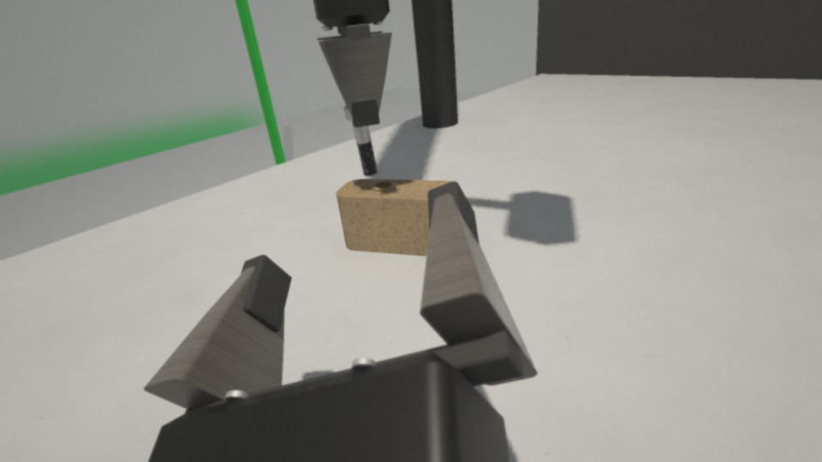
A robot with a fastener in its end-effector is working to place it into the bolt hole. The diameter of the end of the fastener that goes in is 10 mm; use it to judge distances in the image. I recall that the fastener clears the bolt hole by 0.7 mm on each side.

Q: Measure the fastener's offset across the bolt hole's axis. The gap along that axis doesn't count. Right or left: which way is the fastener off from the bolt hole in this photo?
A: It's off to the left.
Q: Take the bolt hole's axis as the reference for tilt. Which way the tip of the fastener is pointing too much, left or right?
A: It points too much to the right.
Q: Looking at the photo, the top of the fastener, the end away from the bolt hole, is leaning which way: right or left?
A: left
